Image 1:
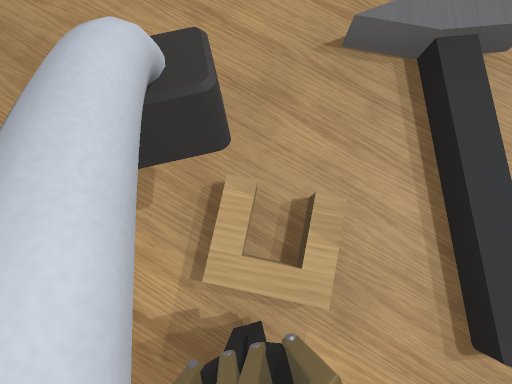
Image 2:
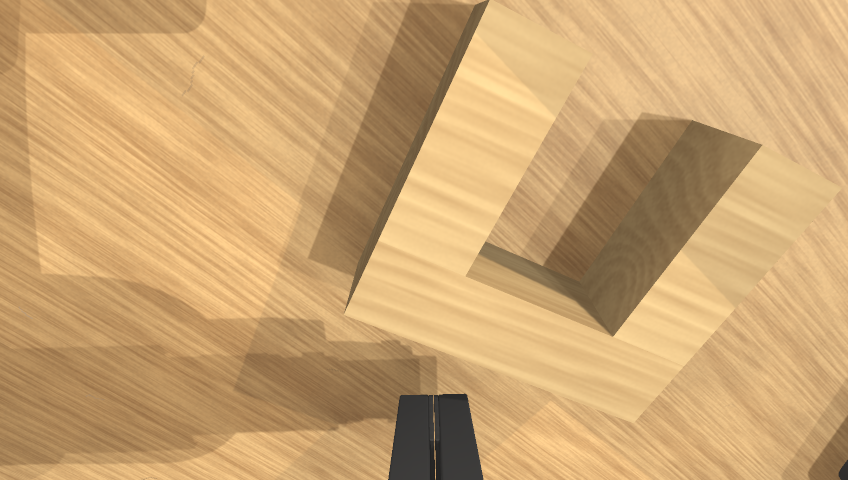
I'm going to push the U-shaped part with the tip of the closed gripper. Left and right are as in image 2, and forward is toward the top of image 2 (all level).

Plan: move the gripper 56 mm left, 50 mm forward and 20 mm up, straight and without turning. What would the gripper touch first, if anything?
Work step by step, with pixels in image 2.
Path of the gripper's tip: (434, 426) to (125, 309)
Height above the table: 14 mm to 34 mm
Nothing is in the way.
Answer: Nothing
